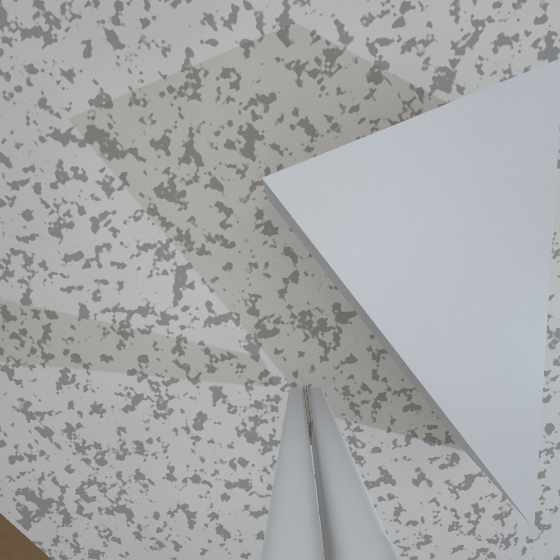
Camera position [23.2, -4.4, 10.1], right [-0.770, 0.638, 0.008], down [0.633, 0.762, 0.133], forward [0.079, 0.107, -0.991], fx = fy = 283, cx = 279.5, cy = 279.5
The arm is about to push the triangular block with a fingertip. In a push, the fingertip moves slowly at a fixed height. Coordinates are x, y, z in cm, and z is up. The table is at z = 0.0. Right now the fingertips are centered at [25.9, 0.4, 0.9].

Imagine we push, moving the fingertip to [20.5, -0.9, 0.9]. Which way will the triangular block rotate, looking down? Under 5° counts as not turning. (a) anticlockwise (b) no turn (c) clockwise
b
